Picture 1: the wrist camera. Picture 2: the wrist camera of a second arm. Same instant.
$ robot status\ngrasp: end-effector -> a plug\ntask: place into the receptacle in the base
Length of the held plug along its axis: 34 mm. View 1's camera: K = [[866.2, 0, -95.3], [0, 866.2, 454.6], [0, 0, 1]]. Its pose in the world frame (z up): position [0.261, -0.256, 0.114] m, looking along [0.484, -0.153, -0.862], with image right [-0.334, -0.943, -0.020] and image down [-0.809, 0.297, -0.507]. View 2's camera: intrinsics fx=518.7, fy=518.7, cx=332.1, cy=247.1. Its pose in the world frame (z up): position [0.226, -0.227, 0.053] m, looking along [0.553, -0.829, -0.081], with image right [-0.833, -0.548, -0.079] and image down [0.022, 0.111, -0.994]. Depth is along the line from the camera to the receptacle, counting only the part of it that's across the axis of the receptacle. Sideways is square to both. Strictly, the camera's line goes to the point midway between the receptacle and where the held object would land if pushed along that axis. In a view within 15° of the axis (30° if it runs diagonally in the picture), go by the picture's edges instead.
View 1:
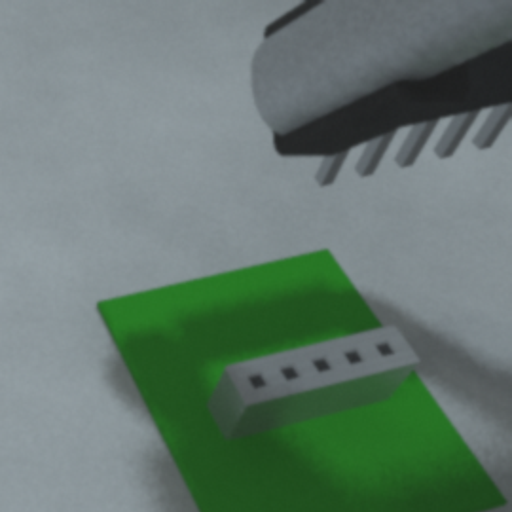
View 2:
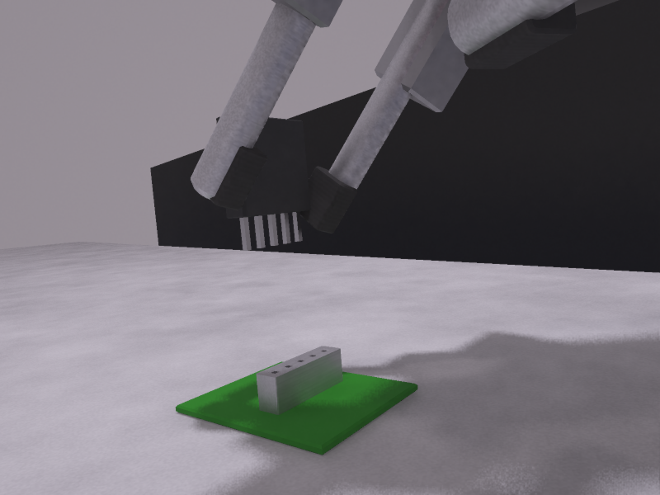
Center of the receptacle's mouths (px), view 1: (322, 364)
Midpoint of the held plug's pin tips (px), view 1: (403, 162)
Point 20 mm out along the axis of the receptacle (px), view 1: (386, 268)
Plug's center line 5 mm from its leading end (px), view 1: (423, 126)
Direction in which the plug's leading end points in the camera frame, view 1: [0.03, 0.50, 0.86]
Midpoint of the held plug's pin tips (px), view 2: (274, 245)
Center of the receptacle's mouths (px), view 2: (300, 360)
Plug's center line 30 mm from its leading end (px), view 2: (263, 134)
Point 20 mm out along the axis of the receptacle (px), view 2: (294, 287)
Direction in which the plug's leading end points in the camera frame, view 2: [0.09, 0.99, 0.09]
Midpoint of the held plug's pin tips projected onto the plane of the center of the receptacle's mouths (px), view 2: (284, 357)
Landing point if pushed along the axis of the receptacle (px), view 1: (301, 332)

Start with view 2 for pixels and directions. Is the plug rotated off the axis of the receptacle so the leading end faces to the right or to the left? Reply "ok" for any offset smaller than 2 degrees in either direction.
ok

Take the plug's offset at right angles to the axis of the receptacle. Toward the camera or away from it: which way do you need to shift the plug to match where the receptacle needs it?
Toward

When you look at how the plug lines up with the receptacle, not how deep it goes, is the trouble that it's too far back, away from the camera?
Yes

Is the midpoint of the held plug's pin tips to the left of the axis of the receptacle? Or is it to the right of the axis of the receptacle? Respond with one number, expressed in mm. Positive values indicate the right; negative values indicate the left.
-4.4

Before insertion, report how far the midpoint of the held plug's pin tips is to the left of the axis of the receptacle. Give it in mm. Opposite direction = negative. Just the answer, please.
4.4

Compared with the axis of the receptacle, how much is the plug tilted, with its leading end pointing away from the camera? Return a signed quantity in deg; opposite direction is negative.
1

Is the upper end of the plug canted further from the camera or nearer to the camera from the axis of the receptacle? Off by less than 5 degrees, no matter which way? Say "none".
none
